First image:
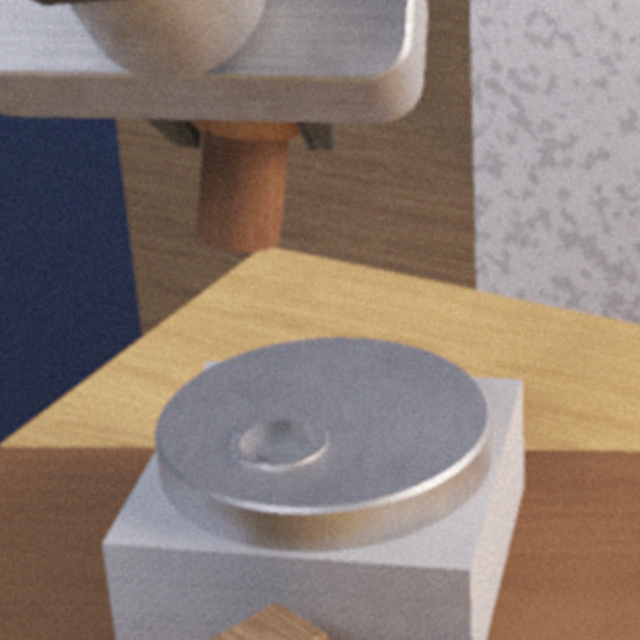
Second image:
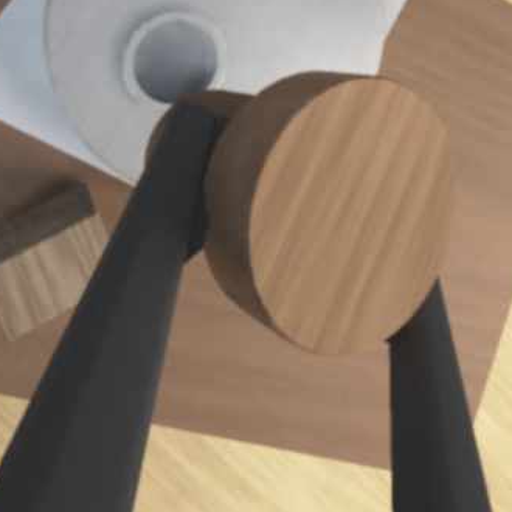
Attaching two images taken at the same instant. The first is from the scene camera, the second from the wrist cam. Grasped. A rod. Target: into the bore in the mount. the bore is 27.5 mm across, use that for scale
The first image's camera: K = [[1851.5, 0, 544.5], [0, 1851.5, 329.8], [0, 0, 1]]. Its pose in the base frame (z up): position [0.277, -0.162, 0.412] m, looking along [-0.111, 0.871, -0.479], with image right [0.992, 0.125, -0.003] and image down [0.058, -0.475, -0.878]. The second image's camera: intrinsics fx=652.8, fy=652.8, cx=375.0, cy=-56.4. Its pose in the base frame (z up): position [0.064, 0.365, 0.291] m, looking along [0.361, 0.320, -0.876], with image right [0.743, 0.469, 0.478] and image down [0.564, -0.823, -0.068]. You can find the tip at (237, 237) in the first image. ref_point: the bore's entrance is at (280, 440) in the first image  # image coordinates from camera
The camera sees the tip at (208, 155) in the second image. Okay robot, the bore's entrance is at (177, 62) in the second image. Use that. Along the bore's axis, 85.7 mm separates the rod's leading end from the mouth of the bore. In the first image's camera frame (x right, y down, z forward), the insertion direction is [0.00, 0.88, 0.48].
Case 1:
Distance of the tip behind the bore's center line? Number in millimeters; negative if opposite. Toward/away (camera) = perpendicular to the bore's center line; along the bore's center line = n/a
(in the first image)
-13.2
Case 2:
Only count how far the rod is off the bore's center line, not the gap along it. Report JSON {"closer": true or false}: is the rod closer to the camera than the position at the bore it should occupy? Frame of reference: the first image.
{"closer": true}
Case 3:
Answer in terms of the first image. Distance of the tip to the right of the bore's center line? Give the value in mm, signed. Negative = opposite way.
-8.0
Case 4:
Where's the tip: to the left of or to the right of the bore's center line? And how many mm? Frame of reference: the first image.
left, 8.0 mm
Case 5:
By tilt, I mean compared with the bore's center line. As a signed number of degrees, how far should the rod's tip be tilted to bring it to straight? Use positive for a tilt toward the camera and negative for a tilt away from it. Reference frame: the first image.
-5°
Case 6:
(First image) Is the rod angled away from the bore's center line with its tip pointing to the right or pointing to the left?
left
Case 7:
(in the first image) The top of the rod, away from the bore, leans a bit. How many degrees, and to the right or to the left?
9° to the right
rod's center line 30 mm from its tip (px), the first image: (245, 147)
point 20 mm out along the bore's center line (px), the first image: (275, 391)
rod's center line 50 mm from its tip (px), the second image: (354, 206)
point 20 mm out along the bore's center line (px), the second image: (190, 68)
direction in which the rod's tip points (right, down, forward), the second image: [-0.62, 0.10, 0.77]
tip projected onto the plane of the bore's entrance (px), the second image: (140, 97)
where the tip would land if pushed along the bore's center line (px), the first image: (258, 463)
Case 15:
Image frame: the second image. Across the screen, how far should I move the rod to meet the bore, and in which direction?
11.1 mm to the right
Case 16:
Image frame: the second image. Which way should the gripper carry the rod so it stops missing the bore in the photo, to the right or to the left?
It should carry it to the right.
